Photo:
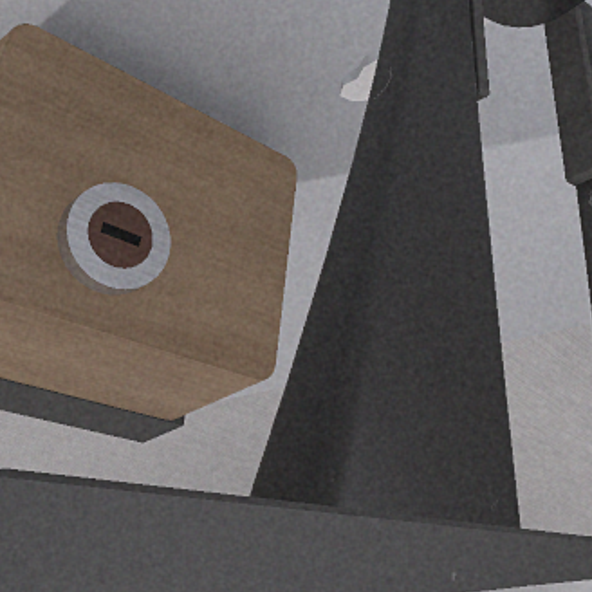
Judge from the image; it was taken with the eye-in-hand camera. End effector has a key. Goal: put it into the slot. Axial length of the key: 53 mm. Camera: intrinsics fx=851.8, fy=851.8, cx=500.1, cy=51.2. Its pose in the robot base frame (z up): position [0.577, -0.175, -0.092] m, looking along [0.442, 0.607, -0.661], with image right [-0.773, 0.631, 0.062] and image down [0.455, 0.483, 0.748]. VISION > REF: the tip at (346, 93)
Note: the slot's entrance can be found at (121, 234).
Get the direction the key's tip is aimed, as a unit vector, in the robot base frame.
[0.99, 0.13, -0.09]
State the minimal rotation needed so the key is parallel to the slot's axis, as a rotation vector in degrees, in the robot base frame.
[0, -5, -8]
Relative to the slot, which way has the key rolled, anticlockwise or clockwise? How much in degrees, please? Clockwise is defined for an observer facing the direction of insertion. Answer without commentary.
3.7° anticlockwise
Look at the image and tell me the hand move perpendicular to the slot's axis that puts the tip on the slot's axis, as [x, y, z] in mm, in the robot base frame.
[0.0, 1.7, -2.0]
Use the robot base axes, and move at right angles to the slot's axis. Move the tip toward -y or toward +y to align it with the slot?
+y
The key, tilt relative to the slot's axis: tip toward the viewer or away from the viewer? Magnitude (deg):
8.7° away
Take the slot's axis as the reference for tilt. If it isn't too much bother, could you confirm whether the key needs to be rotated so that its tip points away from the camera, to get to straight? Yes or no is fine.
No
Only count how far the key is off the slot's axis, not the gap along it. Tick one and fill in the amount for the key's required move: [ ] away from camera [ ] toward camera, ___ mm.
Away from camera, 2.6 mm
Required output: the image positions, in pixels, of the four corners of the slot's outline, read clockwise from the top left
(103, 221), (141, 236), (138, 247), (100, 232)
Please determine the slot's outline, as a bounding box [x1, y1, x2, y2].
[100, 221, 141, 247]
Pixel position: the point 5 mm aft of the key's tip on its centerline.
(364, 80)
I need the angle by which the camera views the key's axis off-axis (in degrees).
44.9
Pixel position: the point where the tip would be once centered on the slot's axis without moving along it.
(354, 88)
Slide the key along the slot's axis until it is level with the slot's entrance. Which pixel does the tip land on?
(111, 240)
